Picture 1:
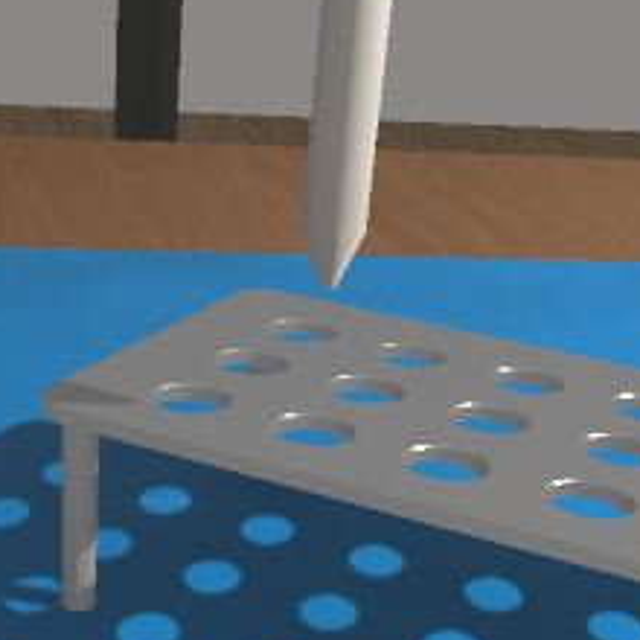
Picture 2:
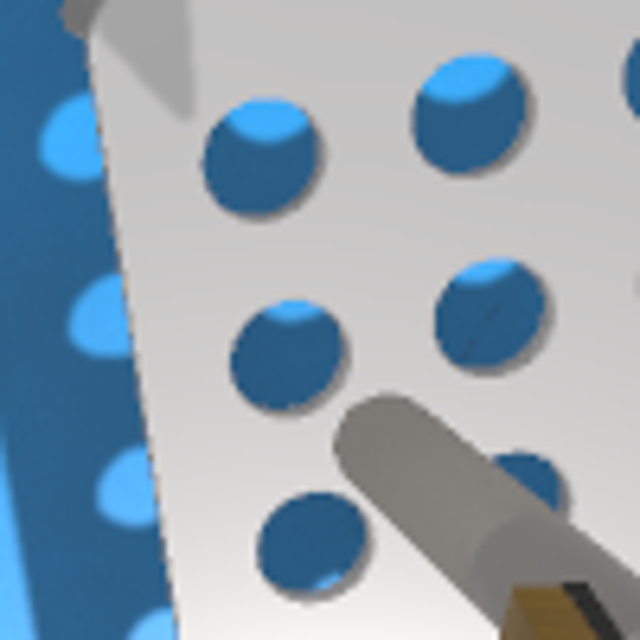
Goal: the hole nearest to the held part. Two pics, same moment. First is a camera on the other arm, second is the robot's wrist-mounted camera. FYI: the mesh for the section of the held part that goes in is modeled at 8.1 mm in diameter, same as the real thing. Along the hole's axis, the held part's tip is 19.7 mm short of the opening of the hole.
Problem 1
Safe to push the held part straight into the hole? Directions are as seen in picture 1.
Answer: Yes. It's lined up and straight, so slide it straight in.
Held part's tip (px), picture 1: x=327, y=286
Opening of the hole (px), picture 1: x=313, y=428
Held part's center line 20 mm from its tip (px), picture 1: x=344, y=125
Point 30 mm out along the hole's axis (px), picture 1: x=335, y=205
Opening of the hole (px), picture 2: x=290, y=359
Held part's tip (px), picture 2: x=356, y=417
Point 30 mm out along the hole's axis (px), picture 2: x=397, y=454
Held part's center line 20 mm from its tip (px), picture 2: x=440, y=492
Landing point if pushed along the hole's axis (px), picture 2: x=290, y=359
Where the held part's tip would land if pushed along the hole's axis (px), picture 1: x=313, y=428
